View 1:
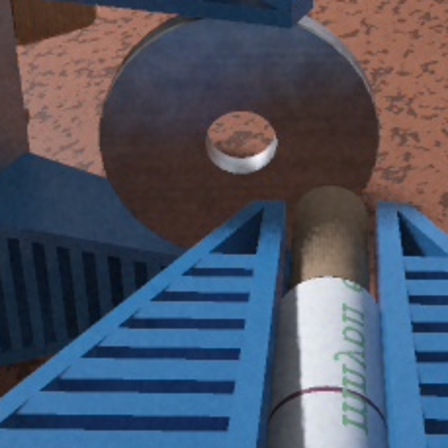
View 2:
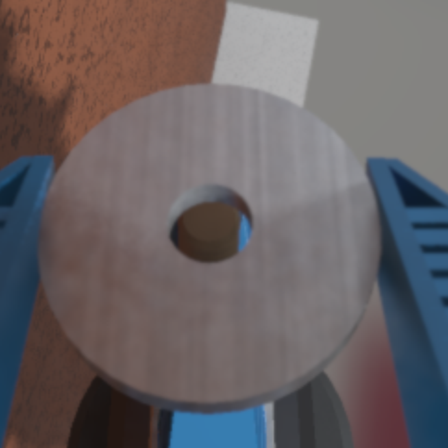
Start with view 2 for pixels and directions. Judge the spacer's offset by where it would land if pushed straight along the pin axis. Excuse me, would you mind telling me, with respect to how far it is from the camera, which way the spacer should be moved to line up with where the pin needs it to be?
Farther from the camera

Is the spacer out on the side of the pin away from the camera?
No

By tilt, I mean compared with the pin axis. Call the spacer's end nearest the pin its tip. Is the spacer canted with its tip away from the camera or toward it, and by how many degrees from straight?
Tip away from the camera, 4°

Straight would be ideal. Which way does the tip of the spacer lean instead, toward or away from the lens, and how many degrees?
Away from the lens, 4°

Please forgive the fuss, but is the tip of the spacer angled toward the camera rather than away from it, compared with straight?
No
